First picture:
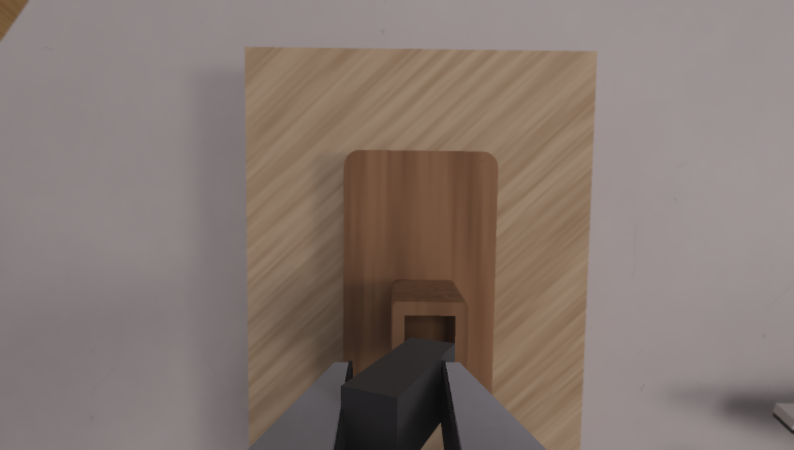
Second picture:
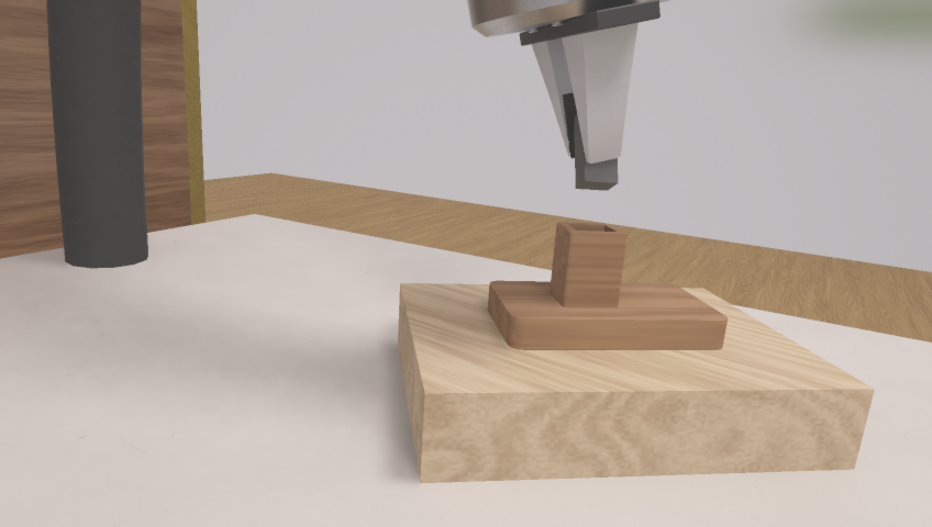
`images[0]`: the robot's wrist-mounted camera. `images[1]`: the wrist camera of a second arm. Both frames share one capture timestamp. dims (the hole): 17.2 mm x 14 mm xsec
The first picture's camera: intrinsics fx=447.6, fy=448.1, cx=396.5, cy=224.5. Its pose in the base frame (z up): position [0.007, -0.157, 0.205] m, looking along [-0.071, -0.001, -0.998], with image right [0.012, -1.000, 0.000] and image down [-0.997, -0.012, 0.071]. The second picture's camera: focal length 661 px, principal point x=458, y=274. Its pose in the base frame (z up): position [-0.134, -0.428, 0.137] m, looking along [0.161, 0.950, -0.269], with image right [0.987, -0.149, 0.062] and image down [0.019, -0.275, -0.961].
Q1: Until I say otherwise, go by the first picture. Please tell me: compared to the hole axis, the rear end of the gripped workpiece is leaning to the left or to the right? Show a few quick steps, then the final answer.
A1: Tip at x=432, y=369
30 mm back along its center line: x=372, y=427
If it were straight, that would be at x=446, y=439
The difference has a component of 70.4 px to the left
At about 5.77 px/mm, that's 70.4 / 5.77 = 12.2 mm
Its rear end leans asin(12.2 / 30) = 24° that way, so its tip points to the right
Answer: left

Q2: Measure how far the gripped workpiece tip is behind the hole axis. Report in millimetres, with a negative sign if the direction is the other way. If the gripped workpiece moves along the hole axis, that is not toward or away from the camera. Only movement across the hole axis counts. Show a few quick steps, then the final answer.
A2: The first picture: tip at x=432, y=369, hole at x=429, y=346
The second picture: tip at x=596, y=186, hole at x=591, y=227
Let g be the gap along the axis, d the offset away from the first picture's camera, and s the offset to the right in the first picture
s ≈ -0.6 mm
In the first picture it looks 5.4 mm out along the axis: 0.34 g + 0.94 d + 0.01 s = 5.4
In the second picture it looks 17.3 mm out along the axis: 0.98 g - 0.1 d - 0.15 s = 17.3
Solving: g = 17.5 mm, d = -0.6 mm
Answer: -0.6

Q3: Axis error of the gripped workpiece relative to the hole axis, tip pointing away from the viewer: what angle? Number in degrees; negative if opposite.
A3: 6
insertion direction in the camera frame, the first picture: [0.00, -0.07, 1.00]
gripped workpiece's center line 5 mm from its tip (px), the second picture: x=596, y=174
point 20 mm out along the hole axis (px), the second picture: x=596, y=180
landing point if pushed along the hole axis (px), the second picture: x=591, y=227
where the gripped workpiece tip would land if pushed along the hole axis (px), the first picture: x=427, y=344
